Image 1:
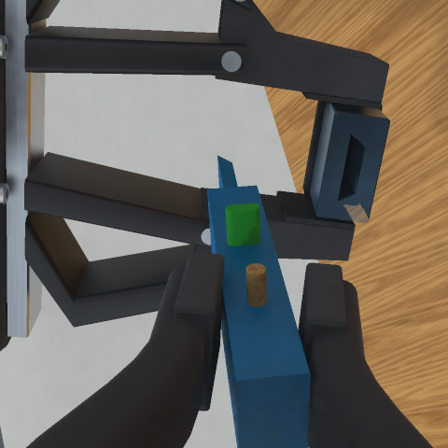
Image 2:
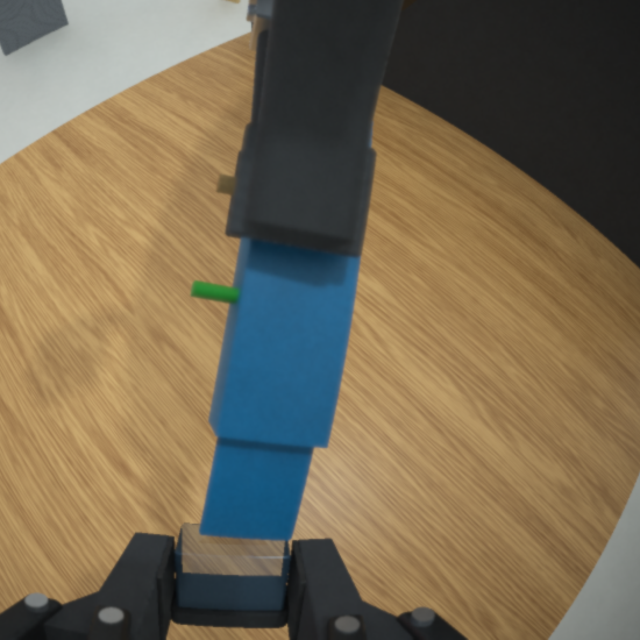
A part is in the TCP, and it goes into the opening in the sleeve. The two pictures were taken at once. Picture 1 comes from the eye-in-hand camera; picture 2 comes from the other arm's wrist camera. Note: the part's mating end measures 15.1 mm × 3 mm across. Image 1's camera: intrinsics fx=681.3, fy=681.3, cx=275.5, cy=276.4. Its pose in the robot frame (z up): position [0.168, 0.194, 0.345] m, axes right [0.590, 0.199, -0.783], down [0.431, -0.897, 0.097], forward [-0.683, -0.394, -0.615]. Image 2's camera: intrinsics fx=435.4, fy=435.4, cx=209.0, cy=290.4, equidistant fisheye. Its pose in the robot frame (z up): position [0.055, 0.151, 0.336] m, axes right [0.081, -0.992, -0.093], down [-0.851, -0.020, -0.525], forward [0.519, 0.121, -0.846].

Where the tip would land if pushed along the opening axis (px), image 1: x=228, y=158

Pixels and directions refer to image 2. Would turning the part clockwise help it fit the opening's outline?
Yes.
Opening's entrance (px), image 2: x=233, y=539
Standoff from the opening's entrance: 0.0232 m
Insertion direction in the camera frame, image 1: [-0.04, -0.41, 0.91]
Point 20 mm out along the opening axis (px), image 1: x=365, y=193
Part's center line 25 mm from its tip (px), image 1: x=238, y=247

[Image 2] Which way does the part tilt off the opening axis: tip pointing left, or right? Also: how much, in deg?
9° left

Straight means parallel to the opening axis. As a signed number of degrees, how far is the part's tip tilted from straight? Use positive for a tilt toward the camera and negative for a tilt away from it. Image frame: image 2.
+8°

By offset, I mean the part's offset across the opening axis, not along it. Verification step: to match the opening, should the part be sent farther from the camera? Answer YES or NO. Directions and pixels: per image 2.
YES

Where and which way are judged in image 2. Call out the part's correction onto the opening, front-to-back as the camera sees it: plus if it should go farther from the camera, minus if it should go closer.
+30.4 mm
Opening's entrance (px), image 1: x=352, y=169
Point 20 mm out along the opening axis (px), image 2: x=236, y=469
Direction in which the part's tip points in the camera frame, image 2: [-0.18, 0.98, -0.07]
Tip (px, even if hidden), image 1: x=226, y=186
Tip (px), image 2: x=244, y=534
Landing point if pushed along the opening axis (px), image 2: x=237, y=628
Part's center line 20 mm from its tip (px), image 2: x=269, y=418
